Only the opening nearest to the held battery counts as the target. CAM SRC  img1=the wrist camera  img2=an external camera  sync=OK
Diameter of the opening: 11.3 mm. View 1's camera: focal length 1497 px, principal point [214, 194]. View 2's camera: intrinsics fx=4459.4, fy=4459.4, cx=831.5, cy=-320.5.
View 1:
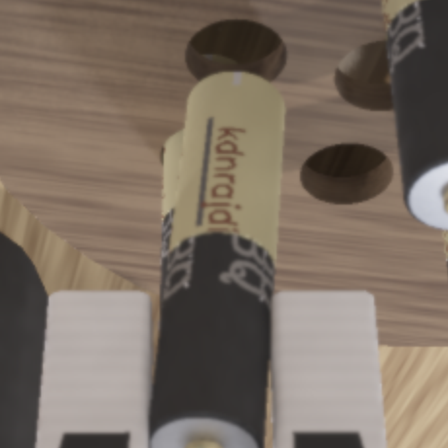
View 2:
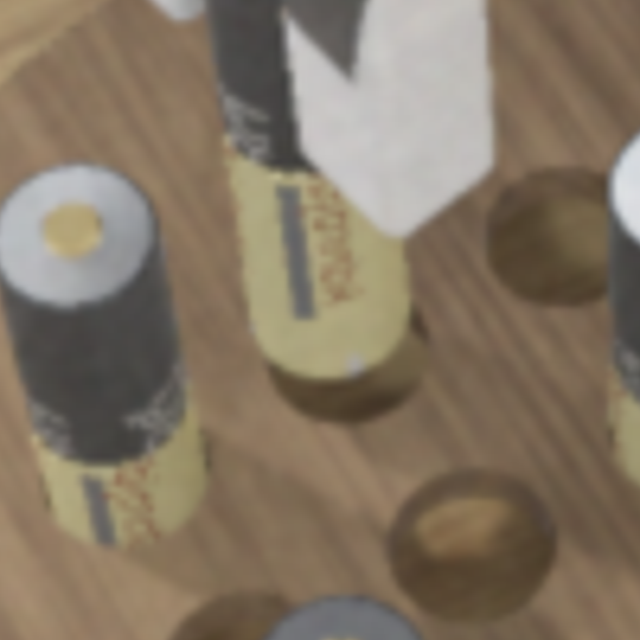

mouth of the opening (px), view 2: [348, 350]
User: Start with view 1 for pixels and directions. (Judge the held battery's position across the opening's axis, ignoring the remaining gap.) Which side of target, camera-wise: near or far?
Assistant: Far.
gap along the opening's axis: 6 mm
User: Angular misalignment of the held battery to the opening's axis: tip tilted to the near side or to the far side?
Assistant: far side
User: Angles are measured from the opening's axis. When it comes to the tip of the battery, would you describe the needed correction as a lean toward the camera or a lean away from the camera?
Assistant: Toward
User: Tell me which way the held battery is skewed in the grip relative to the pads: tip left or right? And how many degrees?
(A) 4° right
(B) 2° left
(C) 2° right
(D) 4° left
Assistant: A
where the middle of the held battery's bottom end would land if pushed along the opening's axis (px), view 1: [235, 63]
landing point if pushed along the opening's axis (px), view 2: [336, 359]
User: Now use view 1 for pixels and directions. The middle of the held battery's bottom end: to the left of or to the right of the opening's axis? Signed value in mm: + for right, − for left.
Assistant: 0
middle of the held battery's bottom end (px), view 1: [236, 105]
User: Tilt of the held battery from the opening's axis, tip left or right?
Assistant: right
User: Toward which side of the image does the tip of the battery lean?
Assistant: Right
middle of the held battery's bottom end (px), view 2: [330, 313]
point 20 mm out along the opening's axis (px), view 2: [329, 203]
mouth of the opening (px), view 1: [236, 56]
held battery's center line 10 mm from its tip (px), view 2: [319, 227]
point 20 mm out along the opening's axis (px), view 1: [238, 195]
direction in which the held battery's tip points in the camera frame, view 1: [0.07, -0.73, 0.68]
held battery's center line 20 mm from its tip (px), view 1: [223, 244]
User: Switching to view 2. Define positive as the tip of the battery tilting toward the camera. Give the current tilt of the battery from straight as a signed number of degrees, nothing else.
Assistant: 5
